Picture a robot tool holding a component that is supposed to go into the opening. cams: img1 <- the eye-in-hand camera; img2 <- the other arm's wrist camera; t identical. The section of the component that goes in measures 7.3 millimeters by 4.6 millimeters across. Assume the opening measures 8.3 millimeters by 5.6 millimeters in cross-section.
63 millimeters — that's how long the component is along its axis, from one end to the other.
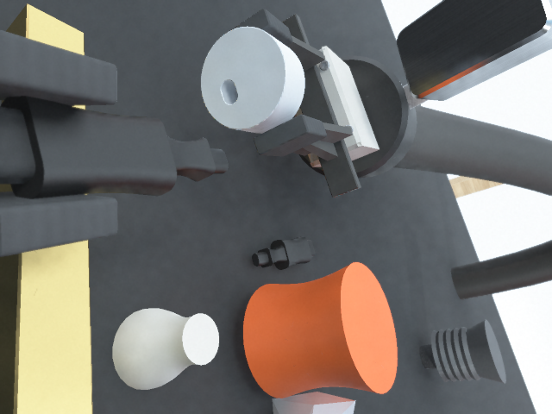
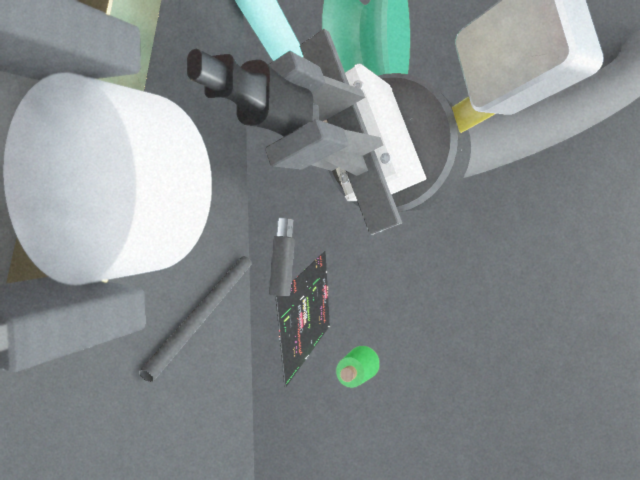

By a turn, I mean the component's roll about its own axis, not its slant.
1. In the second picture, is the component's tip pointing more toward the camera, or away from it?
Toward
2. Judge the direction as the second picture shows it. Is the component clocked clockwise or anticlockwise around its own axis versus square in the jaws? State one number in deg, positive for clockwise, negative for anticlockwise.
24
